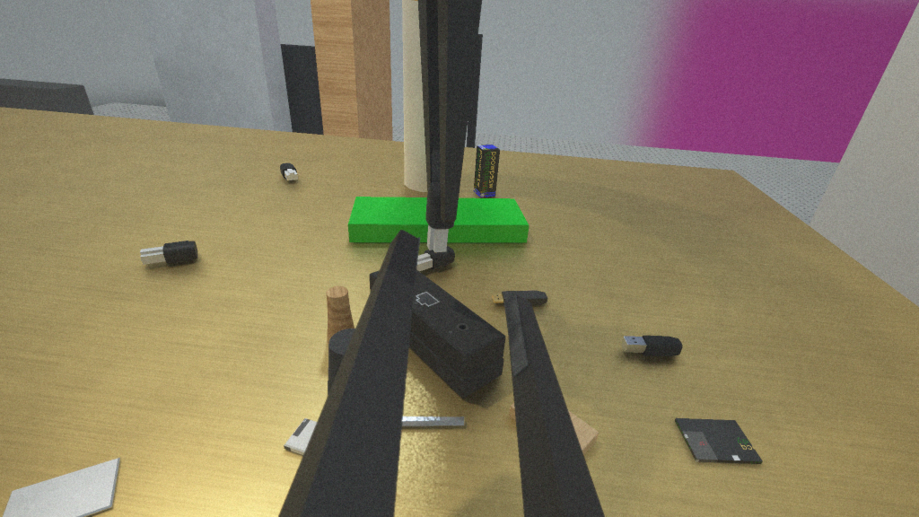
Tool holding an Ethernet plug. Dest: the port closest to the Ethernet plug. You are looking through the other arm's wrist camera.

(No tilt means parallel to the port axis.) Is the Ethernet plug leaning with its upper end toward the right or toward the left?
Its upper end is leaning toward the right.

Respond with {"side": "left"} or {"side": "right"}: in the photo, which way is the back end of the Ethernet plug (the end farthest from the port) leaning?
{"side": "right"}

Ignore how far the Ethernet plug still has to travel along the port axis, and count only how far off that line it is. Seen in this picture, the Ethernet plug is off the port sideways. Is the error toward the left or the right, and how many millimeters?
Toward the right, 5.1 mm

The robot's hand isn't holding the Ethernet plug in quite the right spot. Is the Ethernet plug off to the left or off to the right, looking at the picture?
It's off to the right.

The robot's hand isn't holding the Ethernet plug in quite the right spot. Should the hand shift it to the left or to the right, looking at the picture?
It should shift it to the left.

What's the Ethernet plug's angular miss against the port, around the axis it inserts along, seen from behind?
21 degrees clockwise

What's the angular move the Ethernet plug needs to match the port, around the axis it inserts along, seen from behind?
21 degrees counterclockwise
